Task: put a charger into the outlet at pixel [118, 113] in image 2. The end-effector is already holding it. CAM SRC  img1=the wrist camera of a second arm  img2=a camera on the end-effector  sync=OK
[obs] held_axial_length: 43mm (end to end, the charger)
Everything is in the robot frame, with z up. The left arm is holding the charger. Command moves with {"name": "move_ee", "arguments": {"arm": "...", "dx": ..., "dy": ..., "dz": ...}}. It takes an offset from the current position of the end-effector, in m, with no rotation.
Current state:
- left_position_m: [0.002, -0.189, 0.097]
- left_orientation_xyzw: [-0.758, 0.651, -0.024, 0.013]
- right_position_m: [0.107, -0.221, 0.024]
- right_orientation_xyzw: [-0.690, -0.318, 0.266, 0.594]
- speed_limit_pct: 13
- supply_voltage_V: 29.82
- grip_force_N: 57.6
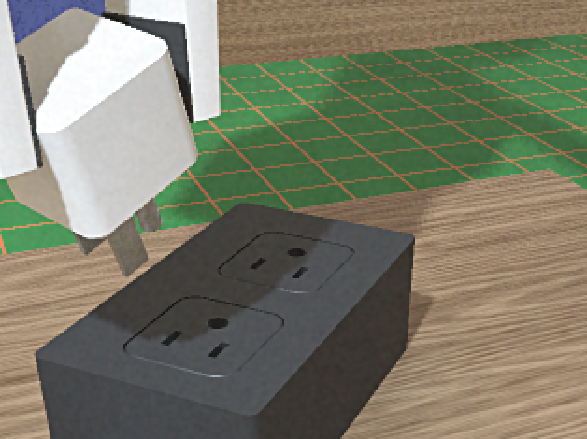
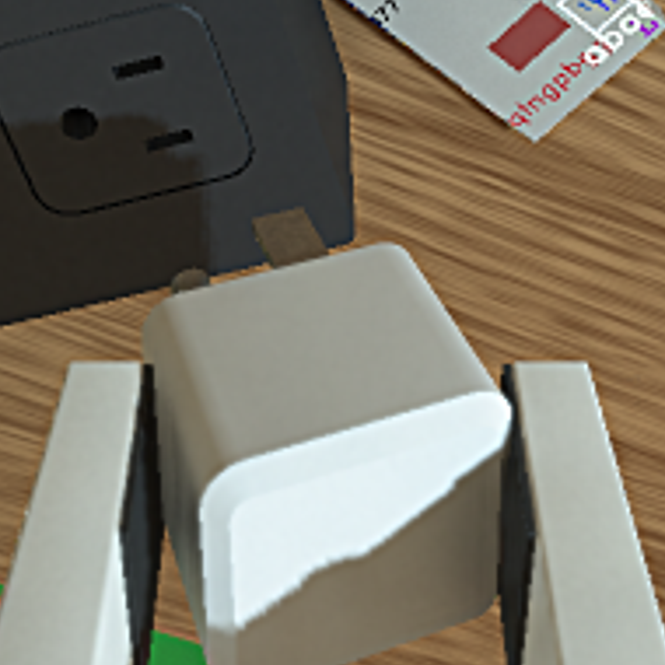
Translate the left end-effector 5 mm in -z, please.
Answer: {"name": "move_ee", "arguments": {"arm": "left", "dx": 0.000, "dy": 0.000, "dz": -0.005}}
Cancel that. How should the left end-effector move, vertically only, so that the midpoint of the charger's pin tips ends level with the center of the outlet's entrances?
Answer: {"name": "move_ee", "arguments": {"arm": "left", "dx": 0.000, "dy": 0.000, "dz": -0.029}}
